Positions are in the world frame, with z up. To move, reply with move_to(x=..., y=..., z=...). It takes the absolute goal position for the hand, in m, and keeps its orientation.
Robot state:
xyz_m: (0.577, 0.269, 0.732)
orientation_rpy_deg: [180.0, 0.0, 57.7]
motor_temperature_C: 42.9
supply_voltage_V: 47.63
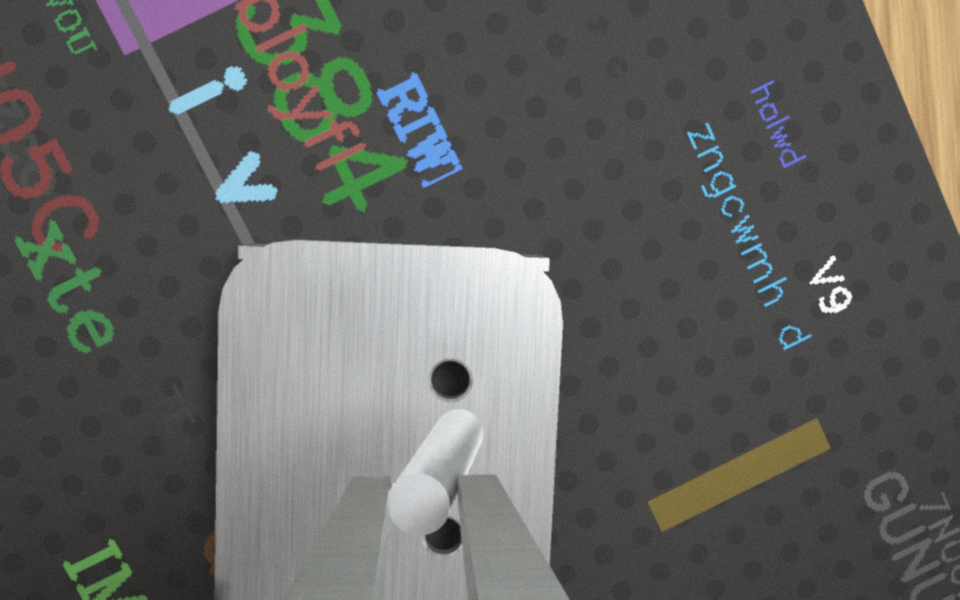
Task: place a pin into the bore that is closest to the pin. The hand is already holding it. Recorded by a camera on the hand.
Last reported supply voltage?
47.63 V
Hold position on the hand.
move_to(x=0.577, y=0.269, z=0.732)
